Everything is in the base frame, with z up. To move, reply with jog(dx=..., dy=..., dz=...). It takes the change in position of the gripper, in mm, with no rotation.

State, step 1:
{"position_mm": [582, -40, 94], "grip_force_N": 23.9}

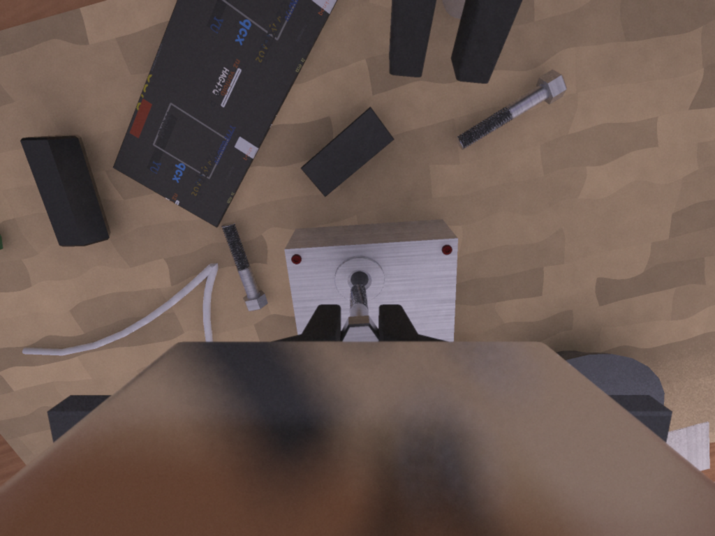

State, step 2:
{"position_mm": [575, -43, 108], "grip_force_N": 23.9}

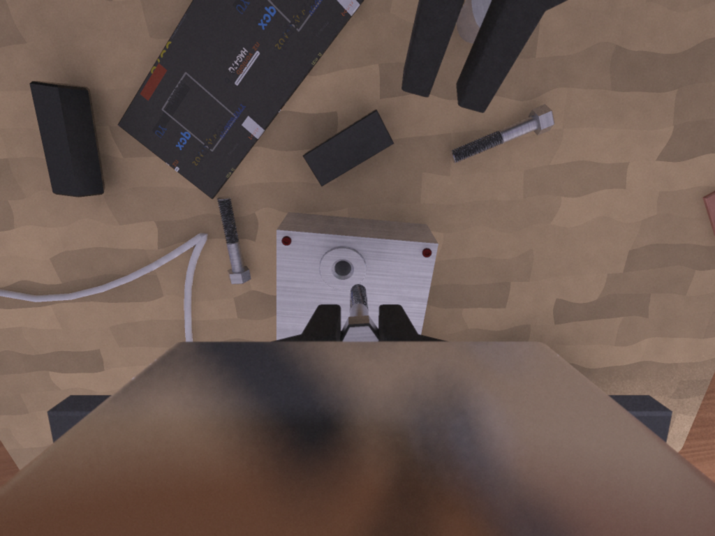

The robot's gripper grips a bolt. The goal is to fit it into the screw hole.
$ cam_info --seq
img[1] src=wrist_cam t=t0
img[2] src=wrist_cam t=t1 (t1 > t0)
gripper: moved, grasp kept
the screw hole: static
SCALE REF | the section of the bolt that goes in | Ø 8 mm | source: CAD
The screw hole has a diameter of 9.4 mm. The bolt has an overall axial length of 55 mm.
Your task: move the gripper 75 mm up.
jog(dx=0, dy=0, dz=75)

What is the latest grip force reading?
23.9 N

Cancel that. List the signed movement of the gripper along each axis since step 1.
[-7, -3, 14]
